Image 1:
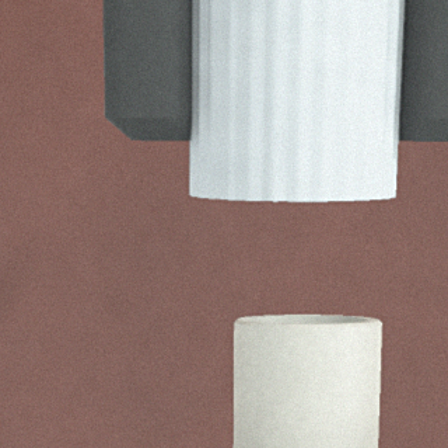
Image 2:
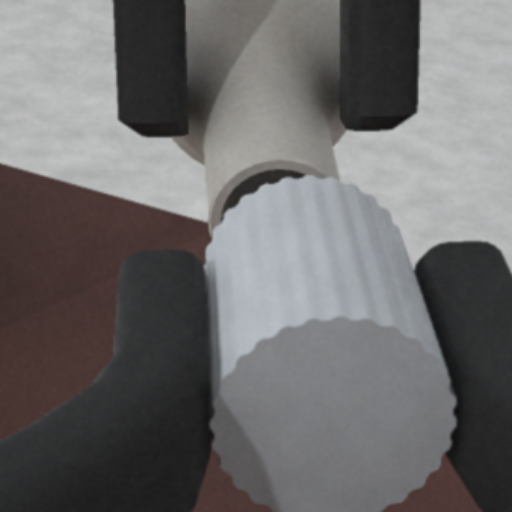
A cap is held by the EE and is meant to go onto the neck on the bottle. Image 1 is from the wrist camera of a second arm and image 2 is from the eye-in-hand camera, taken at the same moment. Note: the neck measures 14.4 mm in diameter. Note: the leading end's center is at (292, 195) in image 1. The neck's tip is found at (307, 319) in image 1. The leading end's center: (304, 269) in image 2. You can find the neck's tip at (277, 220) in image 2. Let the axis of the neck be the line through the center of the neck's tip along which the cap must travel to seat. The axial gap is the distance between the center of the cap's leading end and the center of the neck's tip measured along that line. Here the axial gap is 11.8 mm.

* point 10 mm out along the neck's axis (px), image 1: (309, 214)
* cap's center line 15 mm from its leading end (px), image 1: (296, 26)
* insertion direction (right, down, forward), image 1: [0.00, 0.98, 0.21]
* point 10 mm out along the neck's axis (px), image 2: (284, 270)
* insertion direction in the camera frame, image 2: [-0.02, -0.57, 0.82]
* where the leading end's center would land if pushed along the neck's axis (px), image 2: (295, 209)
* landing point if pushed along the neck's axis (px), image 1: (290, 320)
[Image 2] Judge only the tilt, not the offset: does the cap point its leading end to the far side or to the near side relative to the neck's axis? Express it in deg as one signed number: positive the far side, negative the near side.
4
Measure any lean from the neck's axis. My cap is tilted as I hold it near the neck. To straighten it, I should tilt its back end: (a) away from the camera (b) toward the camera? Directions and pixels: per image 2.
a
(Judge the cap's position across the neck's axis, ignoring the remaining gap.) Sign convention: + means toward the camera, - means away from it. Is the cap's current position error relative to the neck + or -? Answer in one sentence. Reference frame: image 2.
The error is +.
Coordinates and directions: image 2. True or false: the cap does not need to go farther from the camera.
False
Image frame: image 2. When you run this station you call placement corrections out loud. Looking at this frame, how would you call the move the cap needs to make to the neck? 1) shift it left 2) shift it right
1
